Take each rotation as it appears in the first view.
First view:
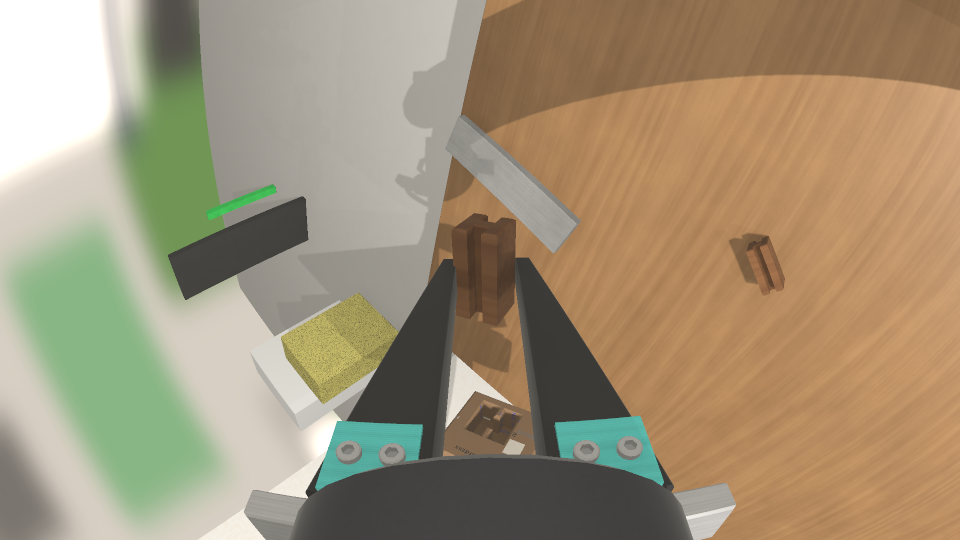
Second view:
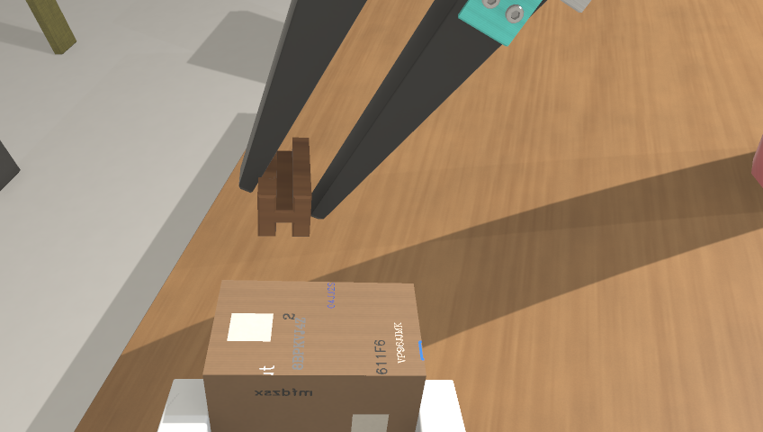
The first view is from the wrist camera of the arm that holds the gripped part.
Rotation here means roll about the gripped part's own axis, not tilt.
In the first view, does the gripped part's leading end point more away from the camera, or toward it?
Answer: away
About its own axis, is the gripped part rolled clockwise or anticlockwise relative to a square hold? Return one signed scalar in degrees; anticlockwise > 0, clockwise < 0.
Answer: -25
